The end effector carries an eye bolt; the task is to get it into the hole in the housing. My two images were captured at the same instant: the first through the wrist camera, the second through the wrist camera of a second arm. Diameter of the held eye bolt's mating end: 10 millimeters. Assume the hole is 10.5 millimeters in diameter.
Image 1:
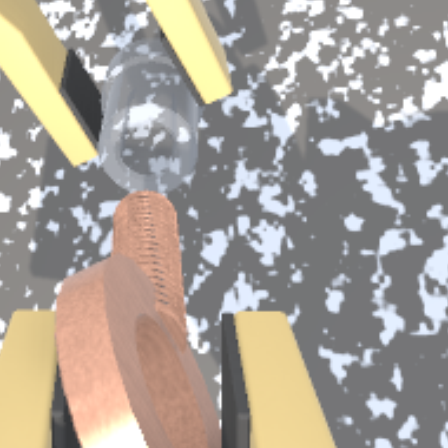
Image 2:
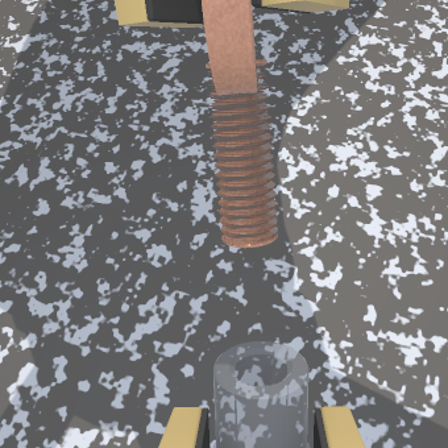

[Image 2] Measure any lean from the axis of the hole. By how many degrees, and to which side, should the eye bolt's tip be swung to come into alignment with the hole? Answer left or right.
3 degrees, left

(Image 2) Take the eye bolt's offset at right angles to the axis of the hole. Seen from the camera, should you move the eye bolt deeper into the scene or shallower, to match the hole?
Deeper

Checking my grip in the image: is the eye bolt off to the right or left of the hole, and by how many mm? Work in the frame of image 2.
Left, 2 mm

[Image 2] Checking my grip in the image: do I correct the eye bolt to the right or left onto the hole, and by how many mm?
Right, 2 mm
